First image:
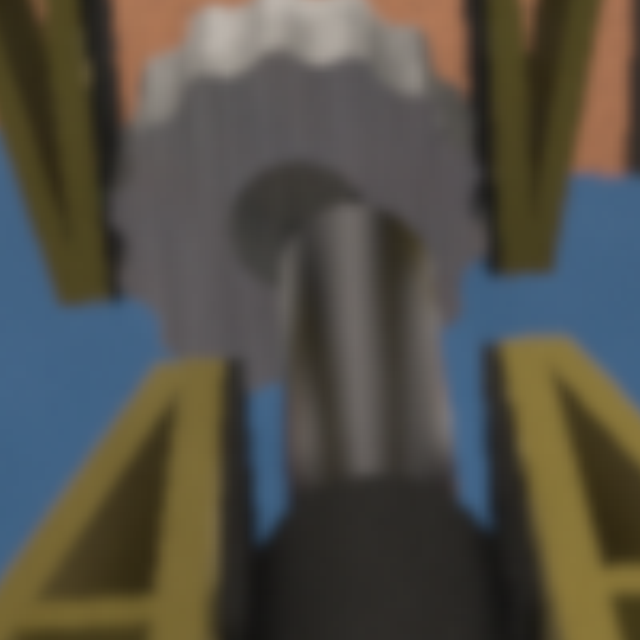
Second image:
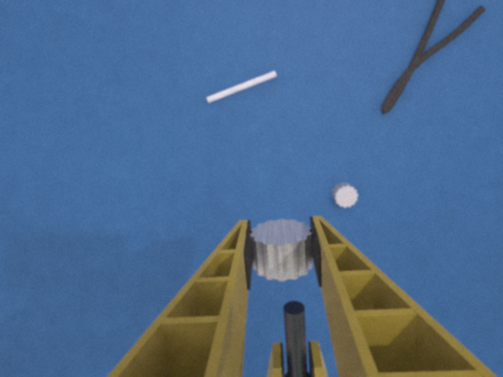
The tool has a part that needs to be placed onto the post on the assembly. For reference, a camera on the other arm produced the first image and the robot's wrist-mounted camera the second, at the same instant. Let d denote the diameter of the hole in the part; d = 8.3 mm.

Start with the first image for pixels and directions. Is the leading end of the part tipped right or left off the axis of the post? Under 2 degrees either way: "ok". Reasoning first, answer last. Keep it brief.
Leading end at [298, 227]
10 mm back along its center line: [297, 170]
If it were straight, that would be at [296, 167]
The difference has a component of 0.8 px right
At about 16.1 px/mm, that's 0.8 / 16.1 = 0.0 mm
Its back end leans asin(0.0 / 10) = 0° that way
So: ok
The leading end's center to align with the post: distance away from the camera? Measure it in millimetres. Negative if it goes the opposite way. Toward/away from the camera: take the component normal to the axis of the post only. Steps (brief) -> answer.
The first image: leading end at [298, 227], post at [356, 274]
The second image: leading end at [282, 264], post at [293, 307]
Let g be the gap along the axis, d the offset away from the first image's camera, and s the offset to the right in the first image
s ≈ -3.1 mm
In the first image it looks 3.0 mm out along the axis: 0.39 g - 0.92 d - 0.02 s = 3.0
In the second image it looks 15.3 mm out along the axis: 0.79 g + 0.61 d + 0.03 s = 15.3
Solving: g = 16.5 mm, d = 3.8 mm
So: -3.8
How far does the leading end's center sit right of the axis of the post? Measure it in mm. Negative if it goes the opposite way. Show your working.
Leading end at [298, 227], post at [356, 274]
Gap along the axis ≈ 16.6 mm
Pushed straight on, it lands at [300, 341]
Its miss has a component of 58.4 px left
Scale that way ≈ 18.67 px/mm
Offset = 58.4 / 18.67 = 3.1 mm
So: -3.1
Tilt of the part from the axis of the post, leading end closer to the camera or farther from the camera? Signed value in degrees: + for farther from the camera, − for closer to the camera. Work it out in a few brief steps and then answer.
Leading end at [298, 227]
10 mm back along its center line: [297, 170]
If it were straight, that would be at [296, 167]
The difference has a component of 2.6 px farther from the camera
At about 15.06 px/mm, that's 2.6 / 15.06 = 0.2 mm
Its back end leans asin(0.2 / 10) = 1° that way, so its leading end points closer to the camera
So: -1
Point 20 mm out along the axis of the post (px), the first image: [347, 144]
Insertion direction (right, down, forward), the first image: [-0.02, 0.34, -0.94]
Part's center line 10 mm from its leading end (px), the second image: [281, 240]
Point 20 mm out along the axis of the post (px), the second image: [291, 261]
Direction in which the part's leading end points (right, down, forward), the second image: [0.08, 0.95, 0.31]
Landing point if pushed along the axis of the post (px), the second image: [284, 301]
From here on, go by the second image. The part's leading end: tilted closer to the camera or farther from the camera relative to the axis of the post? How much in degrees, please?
Closer, 1 degree
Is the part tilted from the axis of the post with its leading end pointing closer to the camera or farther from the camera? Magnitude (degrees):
Closer, 1 degree
